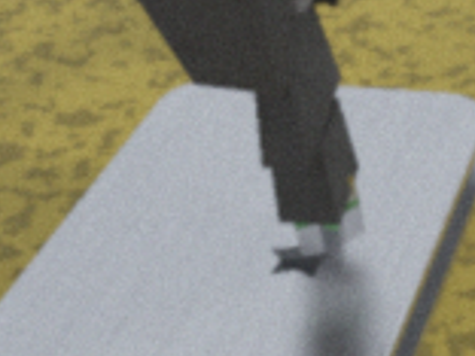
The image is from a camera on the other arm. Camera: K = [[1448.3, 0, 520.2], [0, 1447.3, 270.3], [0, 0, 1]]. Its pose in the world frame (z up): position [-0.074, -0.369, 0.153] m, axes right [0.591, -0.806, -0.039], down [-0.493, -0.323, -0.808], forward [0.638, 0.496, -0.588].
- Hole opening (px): [301, 257]
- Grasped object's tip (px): [330, 238]
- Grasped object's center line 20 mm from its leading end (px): [309, 148]
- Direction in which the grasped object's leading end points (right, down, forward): [0.07, 0.70, 0.71]
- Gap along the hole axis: 3.1 mm
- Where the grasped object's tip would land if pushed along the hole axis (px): [332, 253]
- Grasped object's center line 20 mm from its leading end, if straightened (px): [315, 136]
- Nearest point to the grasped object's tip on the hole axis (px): [299, 242]
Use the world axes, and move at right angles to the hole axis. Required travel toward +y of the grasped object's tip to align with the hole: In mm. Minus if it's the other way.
3.5
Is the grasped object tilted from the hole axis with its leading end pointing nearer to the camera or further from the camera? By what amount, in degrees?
Further, 9°
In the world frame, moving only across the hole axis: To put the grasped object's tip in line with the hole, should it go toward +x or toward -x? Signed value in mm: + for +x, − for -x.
-3.7
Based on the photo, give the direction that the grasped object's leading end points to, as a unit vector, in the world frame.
[0.15, 0.07, -0.99]
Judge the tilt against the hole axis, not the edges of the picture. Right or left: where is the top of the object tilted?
left
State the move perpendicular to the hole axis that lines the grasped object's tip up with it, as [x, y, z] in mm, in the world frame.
[-3.7, 3.5, 0.0]
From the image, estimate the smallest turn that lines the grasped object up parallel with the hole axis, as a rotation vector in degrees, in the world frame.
[-4, 9, 0]
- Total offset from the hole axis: 5.1 mm
